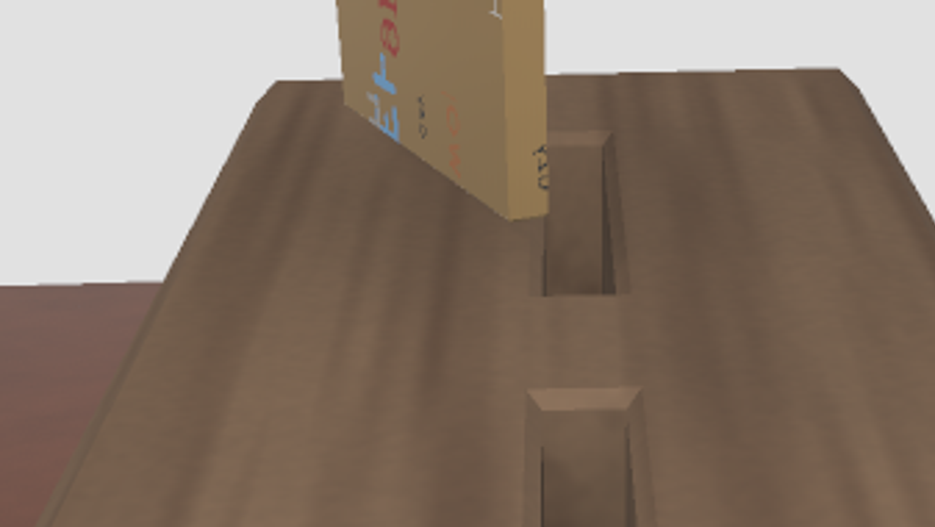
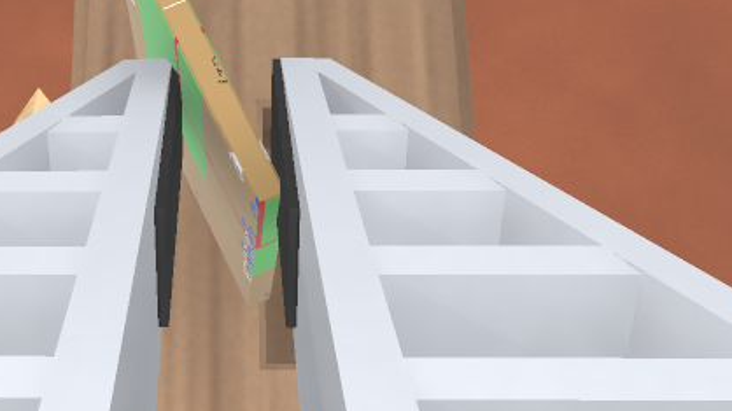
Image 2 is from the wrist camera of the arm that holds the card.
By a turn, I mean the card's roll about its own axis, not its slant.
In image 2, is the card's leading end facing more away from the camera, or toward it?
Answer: Away
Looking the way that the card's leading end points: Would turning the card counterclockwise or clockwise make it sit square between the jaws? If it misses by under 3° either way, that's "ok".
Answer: Clockwise
